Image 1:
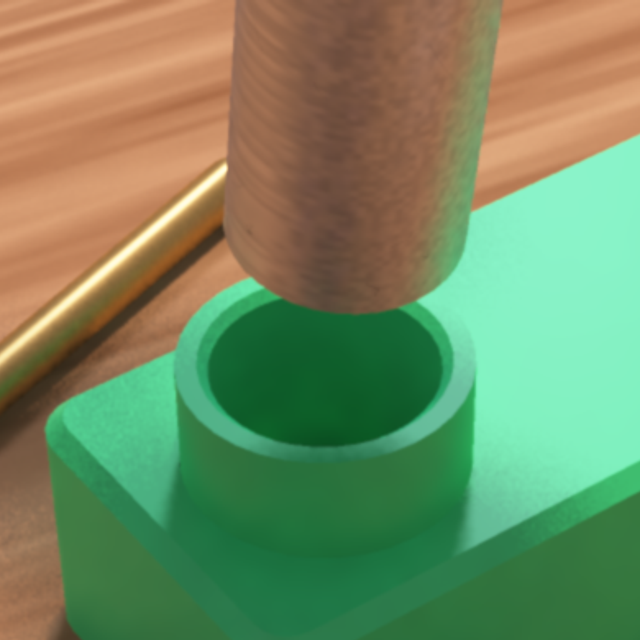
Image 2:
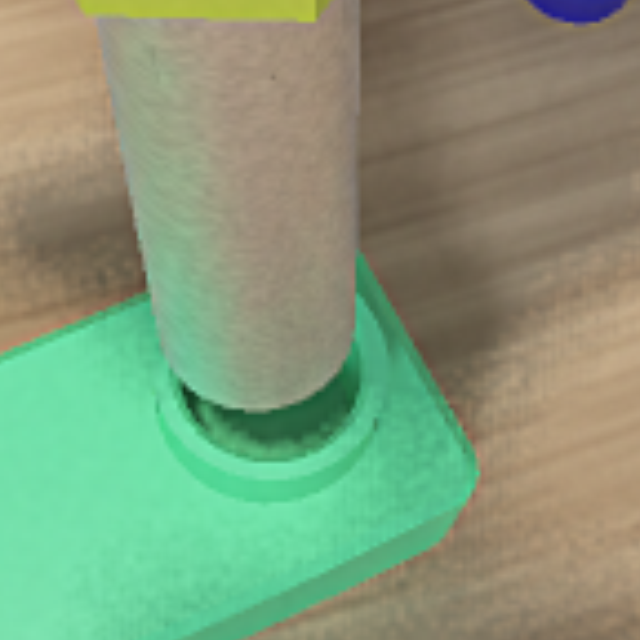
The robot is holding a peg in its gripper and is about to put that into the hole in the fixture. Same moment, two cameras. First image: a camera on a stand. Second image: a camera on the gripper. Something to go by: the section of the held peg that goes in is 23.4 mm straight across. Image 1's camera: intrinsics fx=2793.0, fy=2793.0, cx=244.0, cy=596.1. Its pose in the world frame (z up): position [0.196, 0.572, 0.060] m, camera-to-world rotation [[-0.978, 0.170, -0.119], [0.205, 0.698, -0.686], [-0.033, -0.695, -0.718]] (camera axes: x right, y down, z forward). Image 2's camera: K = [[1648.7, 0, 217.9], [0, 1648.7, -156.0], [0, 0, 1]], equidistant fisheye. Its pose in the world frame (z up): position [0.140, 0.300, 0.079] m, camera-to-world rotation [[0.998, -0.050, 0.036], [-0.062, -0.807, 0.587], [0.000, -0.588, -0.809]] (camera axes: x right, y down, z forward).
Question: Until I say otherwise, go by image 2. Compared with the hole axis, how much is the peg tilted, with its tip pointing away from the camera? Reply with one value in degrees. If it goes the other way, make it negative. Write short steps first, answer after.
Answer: Tip at (257, 328)
50 mm back along its center line: (235, 92)
If it were straight, that would be at (268, 151)
The difference has a component of 58.9 px away from the camera
At about 9.53 px/mm, that's 58.9 / 9.53 = 6.2 mm
Its upper end leans asin(6.2 / 50) = 7° that way, so its tip points toward the camera
Answer: -7

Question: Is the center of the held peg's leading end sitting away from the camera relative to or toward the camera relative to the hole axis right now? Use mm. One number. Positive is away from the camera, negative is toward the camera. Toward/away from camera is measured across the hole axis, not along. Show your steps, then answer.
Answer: Image 2: tip at (257, 328), hole at (270, 366)
Image 1: tip at (343, 238), hole at (324, 359)
Let g be the gap along the axis, d the offset away from image 2's camera, and s the offset to the right in image 2
s ≈ -2.0 mm
In image 2 it looks 4.4 mm out along the axis: 0.31 g + 0.95 d + 0.01 s = 4.4
In image 1 it looks 11.6 mm out along the axis: 0.75 g - 0.66 d - 0.04 s = 11.6
Solving: g = 15.1 mm, d = -0.3 mm
Answer: -0.3

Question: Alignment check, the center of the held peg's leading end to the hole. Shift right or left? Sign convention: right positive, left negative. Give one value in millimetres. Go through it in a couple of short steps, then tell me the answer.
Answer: Tip at (257, 328), hole at (270, 366)
Gap along the axis ≈ 15.0 mm
Pushed straight in, it lands at (254, 367)
Its miss has a component of 15.9 px left
Scale that way ≈ 7.83 px/mm
Offset = 15.9 / 7.83 = 2.0 mm
Answer: 2.0

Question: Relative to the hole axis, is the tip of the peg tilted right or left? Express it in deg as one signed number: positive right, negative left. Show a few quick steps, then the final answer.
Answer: Tip at (257, 328)
50 mm back along its center line: (235, 92)
If it were straight, that would be at (268, 151)
The difference has a component of 38.1 px left
At about 10.69 px/mm, that's 38.1 / 10.69 = 3.6 mm
Its upper end leans asin(3.6 / 50) = 4° that way, so its tip points right
Answer: 4
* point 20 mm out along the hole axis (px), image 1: (322, 200)
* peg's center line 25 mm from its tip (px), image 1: (364, 40)
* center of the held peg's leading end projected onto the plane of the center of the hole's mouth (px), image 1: (344, 356)
